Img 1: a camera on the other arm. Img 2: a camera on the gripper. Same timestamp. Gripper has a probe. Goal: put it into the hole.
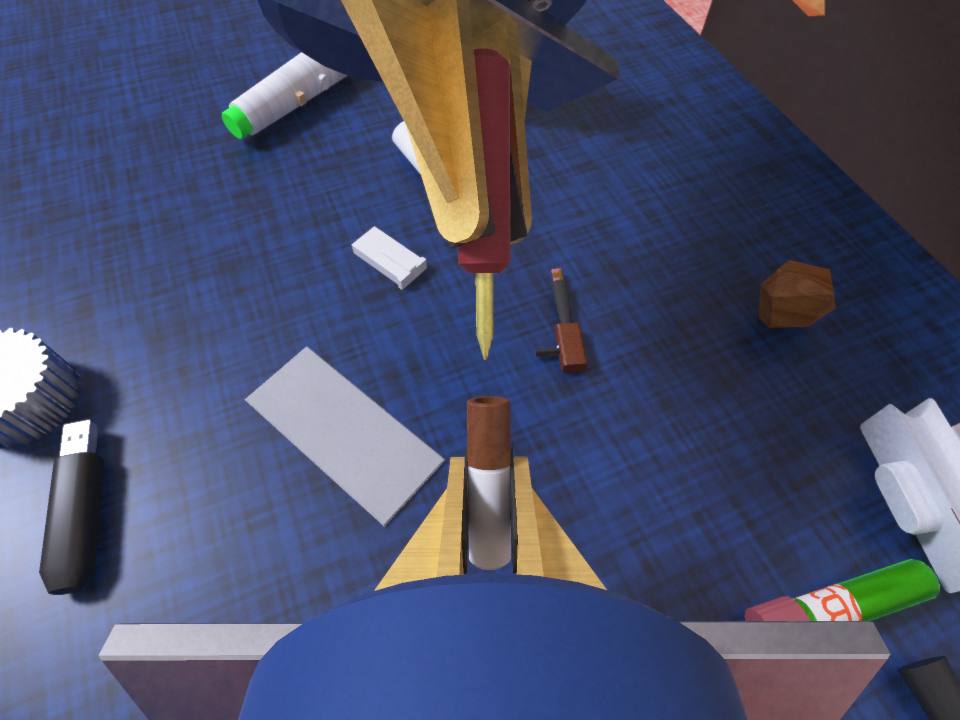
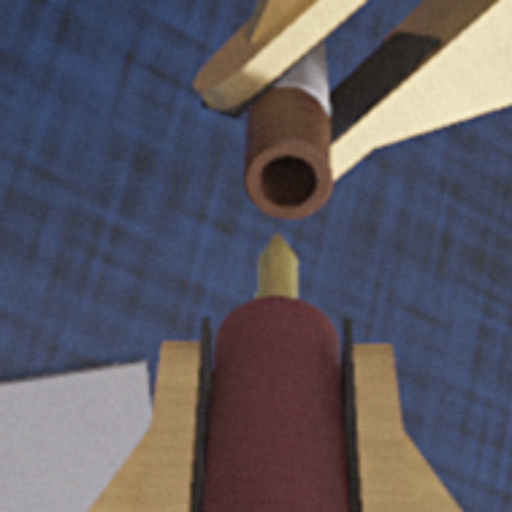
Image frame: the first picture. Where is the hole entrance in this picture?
[488, 400]
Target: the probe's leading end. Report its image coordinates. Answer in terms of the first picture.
[485, 360]
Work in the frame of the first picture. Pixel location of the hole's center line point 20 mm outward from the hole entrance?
[487, 308]
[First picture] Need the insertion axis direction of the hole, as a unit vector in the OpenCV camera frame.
[0.01, 0.99, 0.15]
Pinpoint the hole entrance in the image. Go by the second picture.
[288, 181]
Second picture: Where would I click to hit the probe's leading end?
[277, 234]
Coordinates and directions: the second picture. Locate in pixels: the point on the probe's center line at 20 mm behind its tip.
[276, 344]
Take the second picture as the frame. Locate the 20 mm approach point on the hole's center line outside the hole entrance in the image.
[288, 279]
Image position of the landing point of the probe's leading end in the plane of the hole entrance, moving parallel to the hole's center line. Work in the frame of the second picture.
[277, 194]
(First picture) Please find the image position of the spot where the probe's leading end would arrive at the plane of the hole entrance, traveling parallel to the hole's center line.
[485, 398]
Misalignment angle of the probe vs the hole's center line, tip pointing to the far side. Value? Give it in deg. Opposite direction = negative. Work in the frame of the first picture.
0.0
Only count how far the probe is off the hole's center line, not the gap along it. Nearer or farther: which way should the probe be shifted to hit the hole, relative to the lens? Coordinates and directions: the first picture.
Nearer
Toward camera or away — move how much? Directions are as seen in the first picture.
1.8 mm toward the camera.
